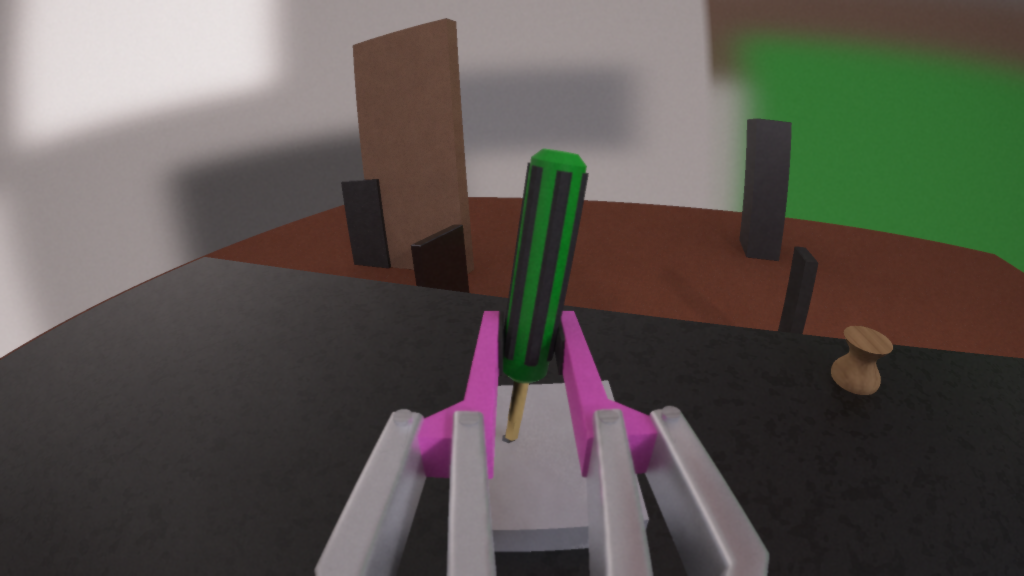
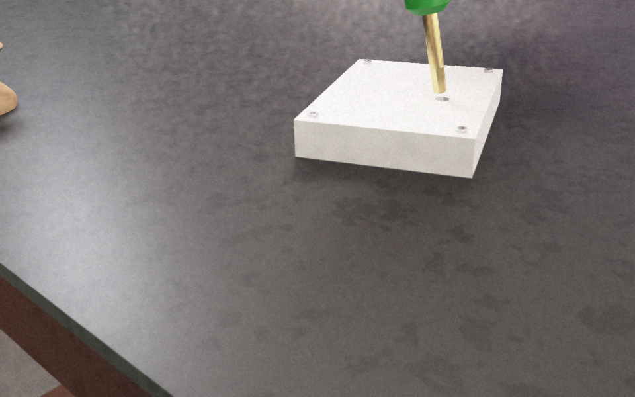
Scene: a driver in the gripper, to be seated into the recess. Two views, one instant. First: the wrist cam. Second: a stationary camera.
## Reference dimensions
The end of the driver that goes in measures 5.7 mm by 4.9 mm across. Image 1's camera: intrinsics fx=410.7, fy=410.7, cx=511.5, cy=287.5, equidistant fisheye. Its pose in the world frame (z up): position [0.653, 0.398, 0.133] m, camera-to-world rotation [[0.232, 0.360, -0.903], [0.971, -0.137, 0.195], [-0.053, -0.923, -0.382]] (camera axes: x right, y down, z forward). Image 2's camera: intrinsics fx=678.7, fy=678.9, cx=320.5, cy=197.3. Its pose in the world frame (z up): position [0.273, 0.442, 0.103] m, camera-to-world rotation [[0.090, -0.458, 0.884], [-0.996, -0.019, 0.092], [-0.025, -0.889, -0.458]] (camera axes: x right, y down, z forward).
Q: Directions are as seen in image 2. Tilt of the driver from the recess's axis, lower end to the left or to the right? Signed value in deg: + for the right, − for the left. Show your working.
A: Lower end at x=440, y=91
30 mm back along its center line: x=429, y=15
If it were straight, that would be at x=444, y=14
The difference has a component of 14.9 px to the left
At about 2.71 px/mm, that's 14.9 / 2.71 = 5.5 mm
Its back end leans asin(5.5 / 30) = 11° that way, so its lower end points to the right
=> 11
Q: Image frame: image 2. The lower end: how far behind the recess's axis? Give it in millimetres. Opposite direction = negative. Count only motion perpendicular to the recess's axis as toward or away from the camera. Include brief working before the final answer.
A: Image 2: lower end at x=440, y=91, recess at x=442, y=98
Image 1: lower end at x=511, y=436, recess at x=508, y=438
Let g be the gap along the axis, d the offset away from image 2's camera, and s the offset to the right in image 2
s ≈ -0.9 mm
In image 2 it looks 2.7 mm out along the axis: 0.95 g + 0.32 d = 2.7
In image 1 it looks 0.5 mm out along the axis: 0.73 g - 0.68 d - 0.06 s = 0.5
Solving: g = 2.2 mm, d = 1.8 mm
=> 1.8
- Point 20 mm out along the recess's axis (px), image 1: x=505, y=400
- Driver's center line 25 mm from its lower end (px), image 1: x=520, y=388
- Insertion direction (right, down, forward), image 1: [0.05, 0.92, 0.38]
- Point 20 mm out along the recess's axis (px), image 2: x=445, y=48
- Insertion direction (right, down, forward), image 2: [0.03, 0.89, 0.46]
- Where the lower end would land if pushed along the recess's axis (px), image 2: x=439, y=97
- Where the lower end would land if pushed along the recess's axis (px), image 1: x=511, y=440
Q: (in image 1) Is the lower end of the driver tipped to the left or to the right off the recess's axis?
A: Left
